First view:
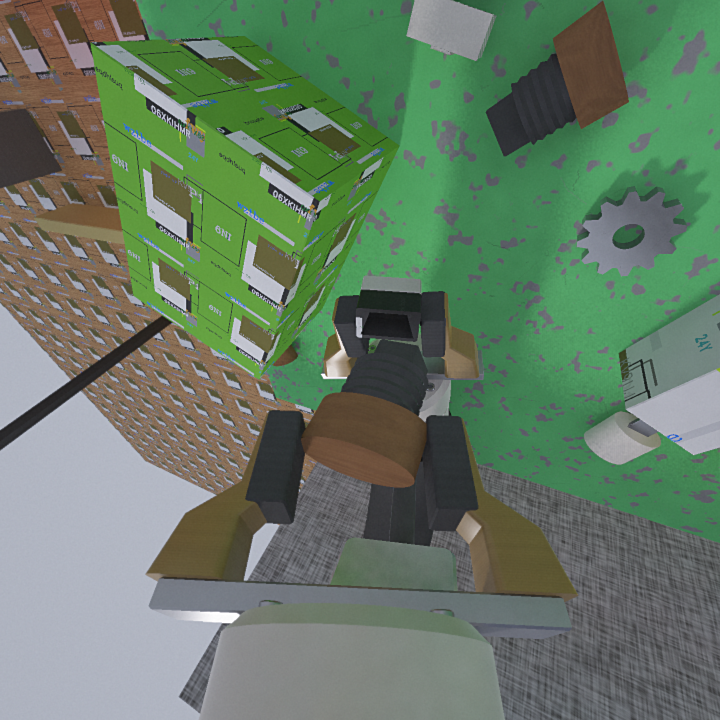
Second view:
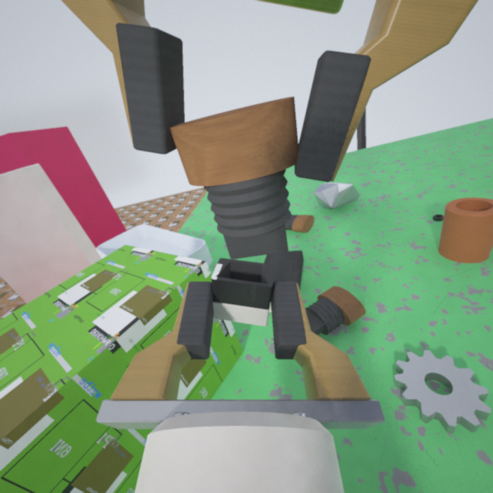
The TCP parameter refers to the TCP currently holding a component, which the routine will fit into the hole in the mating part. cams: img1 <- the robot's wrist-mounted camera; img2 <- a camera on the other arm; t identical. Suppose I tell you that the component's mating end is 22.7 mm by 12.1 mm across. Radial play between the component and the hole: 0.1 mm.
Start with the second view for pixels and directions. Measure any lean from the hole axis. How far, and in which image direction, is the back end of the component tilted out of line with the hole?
14.2° to the left
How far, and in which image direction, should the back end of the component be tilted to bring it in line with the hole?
14.2° to the right
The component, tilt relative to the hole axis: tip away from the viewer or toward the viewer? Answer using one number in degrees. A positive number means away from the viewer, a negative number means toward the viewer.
1.0
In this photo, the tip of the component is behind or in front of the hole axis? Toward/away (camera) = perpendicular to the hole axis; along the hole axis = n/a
in front
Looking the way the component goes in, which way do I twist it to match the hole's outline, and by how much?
Clockwise, 5.9°
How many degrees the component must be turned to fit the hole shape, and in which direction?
5.9° clockwise
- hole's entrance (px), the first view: [387, 325]
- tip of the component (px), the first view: [400, 353]
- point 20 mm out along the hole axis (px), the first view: [383, 358]
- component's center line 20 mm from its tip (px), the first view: [383, 391]
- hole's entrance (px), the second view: [244, 271]
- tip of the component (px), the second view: [259, 247]
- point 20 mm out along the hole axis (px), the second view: [245, 232]
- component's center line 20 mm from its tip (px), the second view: [249, 202]
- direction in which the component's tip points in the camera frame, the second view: [0.21, 0.82, 0.54]
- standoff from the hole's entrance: 14.7 mm
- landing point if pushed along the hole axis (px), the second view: [257, 275]
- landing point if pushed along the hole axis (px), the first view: [401, 329]
